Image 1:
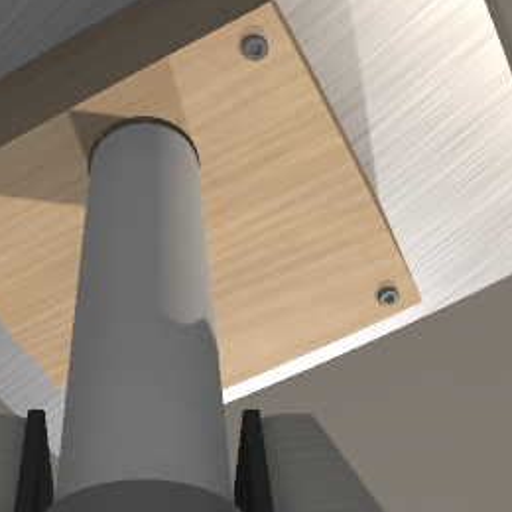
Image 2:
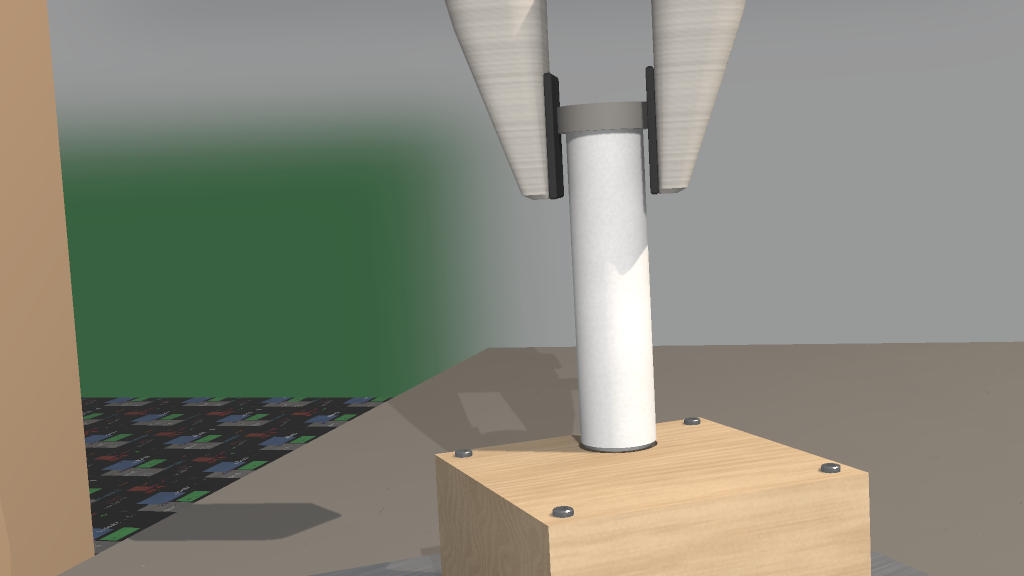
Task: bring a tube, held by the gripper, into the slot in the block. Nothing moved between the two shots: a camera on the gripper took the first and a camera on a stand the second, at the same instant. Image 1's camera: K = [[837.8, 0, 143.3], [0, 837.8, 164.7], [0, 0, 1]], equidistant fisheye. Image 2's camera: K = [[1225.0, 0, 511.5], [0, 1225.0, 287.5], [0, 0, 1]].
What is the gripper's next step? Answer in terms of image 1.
It's lined up and straight, so guide it straight in.
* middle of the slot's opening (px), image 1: [143, 166]
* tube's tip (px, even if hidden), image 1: [144, 168]
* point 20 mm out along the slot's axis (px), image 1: [143, 233]
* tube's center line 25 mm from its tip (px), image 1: [144, 254]
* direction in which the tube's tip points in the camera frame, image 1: [0.00, -0.49, 0.87]
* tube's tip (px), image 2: [618, 443]
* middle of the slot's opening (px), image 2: [617, 444]
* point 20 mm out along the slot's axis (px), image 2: [614, 362]
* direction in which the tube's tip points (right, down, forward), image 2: [0.05, 0.99, 0.09]
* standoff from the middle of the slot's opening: 0 mm
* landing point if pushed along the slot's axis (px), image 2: [618, 444]
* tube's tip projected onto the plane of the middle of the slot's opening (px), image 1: [144, 168]
